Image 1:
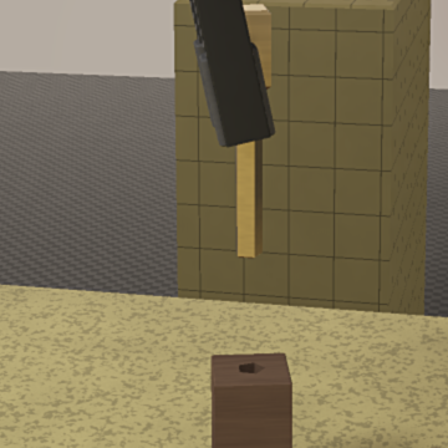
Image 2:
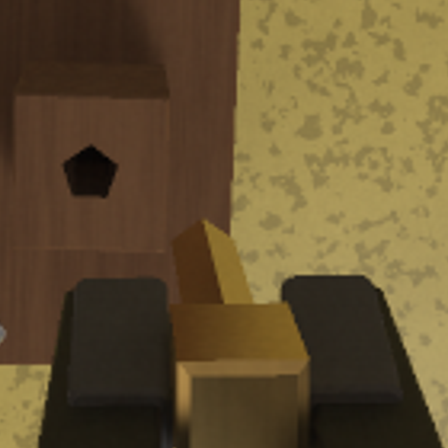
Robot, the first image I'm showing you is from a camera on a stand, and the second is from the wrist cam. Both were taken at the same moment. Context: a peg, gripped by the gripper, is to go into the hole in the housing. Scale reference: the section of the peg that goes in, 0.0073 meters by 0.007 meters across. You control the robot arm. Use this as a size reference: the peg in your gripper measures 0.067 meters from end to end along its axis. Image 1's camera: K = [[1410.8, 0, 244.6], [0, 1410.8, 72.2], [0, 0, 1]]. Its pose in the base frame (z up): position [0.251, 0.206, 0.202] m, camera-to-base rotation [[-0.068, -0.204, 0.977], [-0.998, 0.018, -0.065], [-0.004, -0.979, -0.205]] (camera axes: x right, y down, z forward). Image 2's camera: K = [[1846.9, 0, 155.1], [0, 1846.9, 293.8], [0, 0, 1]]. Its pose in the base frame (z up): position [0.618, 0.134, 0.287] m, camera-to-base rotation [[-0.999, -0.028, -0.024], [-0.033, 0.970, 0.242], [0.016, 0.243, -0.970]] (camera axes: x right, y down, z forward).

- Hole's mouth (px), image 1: (250, 368)
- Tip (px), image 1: (248, 254)
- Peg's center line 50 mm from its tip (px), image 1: (248, 70)
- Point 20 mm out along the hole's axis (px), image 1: (250, 301)
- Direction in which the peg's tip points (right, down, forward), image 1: [0.00, 0.98, 0.21]
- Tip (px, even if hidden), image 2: (202, 249)
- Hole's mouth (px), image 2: (90, 173)
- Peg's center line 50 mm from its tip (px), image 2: (230, 370)
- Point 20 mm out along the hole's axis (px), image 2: (87, 202)
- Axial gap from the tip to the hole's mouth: 38.5 mm
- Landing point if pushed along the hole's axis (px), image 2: (190, 187)
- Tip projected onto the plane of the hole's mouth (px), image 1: (248, 389)

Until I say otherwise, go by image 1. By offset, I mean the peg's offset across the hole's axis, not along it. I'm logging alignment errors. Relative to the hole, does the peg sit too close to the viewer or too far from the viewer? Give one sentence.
It sits too close to the viewer.

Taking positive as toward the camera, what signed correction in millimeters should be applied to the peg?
-13.9 mm
